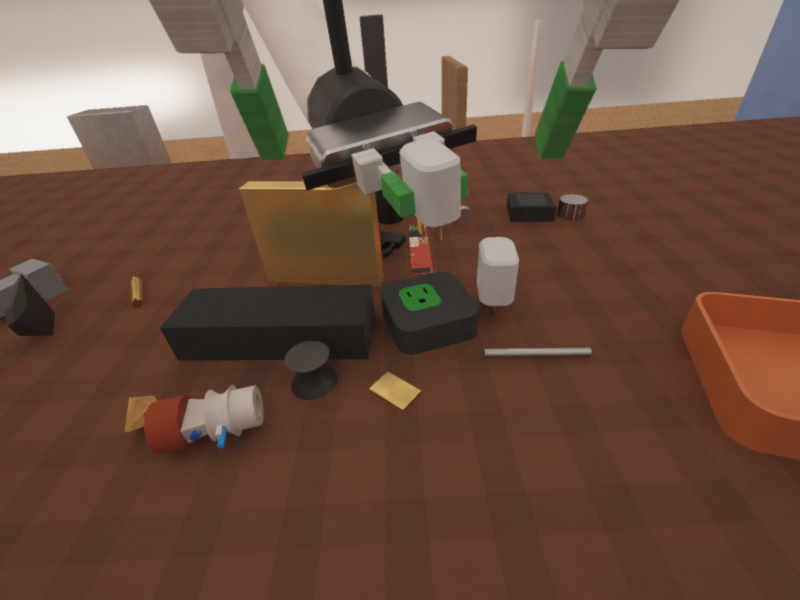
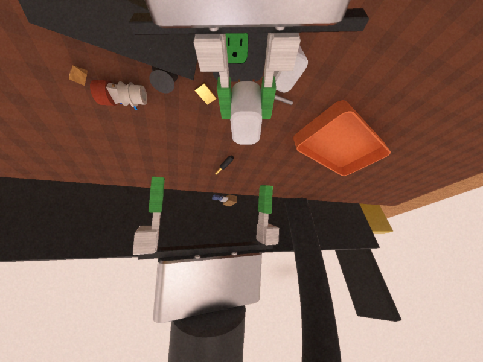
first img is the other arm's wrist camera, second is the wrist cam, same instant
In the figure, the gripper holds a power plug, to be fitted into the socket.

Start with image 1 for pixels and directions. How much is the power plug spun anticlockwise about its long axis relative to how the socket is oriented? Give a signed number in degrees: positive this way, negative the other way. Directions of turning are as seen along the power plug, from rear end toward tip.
+4

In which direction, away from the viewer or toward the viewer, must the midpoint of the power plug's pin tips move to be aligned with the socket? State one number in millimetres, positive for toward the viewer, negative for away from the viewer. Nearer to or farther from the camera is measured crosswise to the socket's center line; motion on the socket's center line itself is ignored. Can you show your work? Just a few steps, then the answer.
Image 1: tip at (434, 234), socket at (419, 296)
Image 2: tip at (246, 87), socket at (234, 48)
Let g be the gap along the axis, d the offset away from image 1's camera, and s the offset to the right in image 1
s ≈ 10.9 mm
In image 1 it looks 38.0 mm out along the axis: 0.81 g + 0.59 d - 0.01 s = 38.0
In image 2 it looks 30.4 mm out along the axis: 0.36 g - 0.81 d + 0.46 s = 30.4
Solving: g = 52.8 mm, d = -7.9 mm
Answer: -7.9

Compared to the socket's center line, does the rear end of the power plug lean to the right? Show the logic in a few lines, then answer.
Tip at (434, 234)
50 mm back along its center line: (428, 156)
If it were straight, that would be at (433, 151)
The difference has a component of 4.5 px to the left
At about 1.86 px/mm, that's 4.5 / 1.86 = 2.4 mm
Its rear end leans asin(2.4 / 50) = 3° that way, so its tip points to the right
Answer: No

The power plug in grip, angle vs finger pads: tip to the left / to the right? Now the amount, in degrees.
0 degrees

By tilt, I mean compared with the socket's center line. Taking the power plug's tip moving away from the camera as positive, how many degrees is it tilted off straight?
8°

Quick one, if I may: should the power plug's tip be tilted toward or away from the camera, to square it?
Toward
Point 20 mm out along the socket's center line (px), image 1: (418, 272)
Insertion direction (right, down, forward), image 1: [0.06, 0.80, 0.59]
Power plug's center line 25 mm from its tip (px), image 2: (246, 106)
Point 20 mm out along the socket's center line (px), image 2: (236, 57)
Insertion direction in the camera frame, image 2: [-0.08, -0.86, 0.51]
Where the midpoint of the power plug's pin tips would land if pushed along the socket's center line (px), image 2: (241, 59)
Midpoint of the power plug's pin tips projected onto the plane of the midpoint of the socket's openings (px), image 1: (435, 302)
